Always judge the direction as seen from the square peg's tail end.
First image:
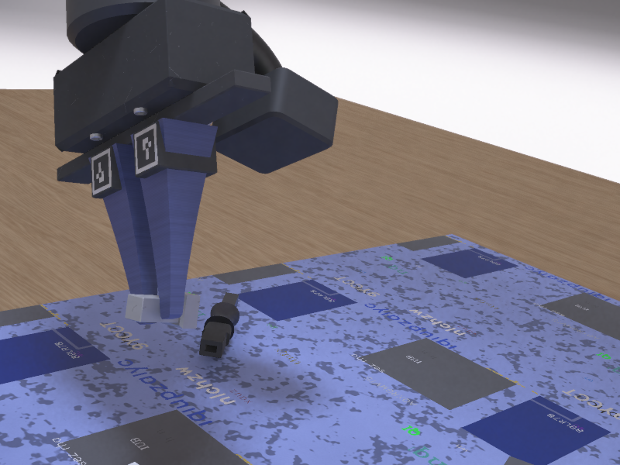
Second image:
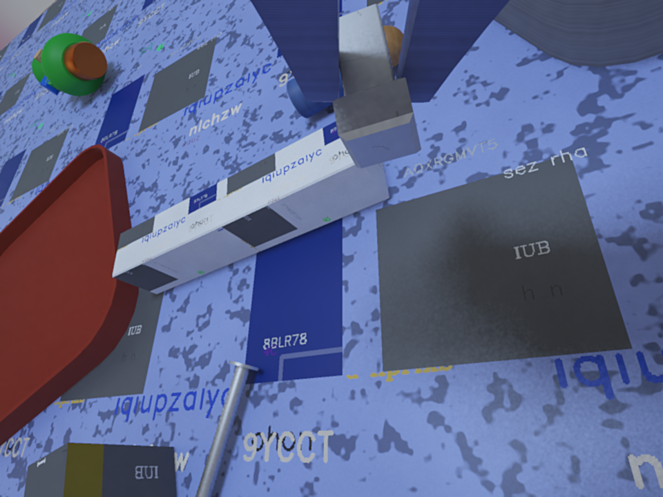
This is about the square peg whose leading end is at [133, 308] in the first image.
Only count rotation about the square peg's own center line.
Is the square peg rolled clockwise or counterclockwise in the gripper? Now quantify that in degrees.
Counterclockwise, 16.3 deg
